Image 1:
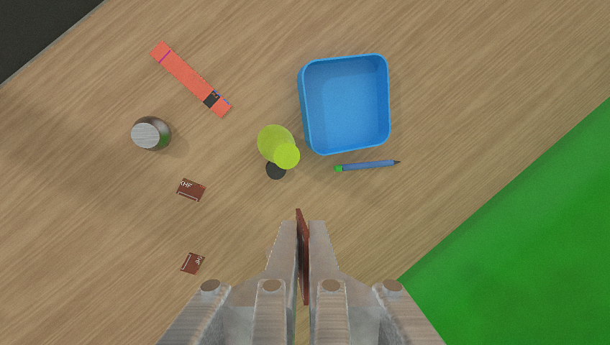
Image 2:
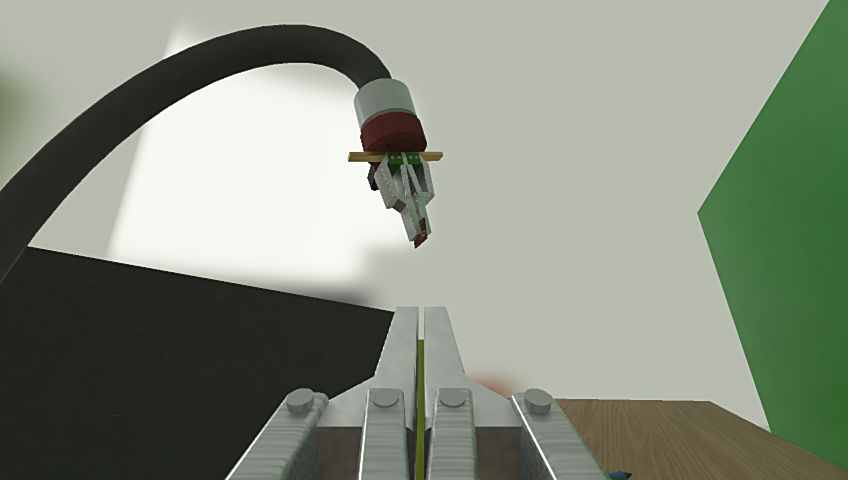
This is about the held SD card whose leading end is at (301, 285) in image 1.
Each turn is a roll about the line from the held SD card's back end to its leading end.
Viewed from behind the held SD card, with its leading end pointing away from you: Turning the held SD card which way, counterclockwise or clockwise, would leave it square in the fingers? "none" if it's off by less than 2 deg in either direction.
Clockwise

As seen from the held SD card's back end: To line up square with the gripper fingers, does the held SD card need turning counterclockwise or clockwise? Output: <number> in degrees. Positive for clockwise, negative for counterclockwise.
9

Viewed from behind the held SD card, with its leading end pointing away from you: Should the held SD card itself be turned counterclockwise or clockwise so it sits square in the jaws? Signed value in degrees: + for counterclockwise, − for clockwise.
-9
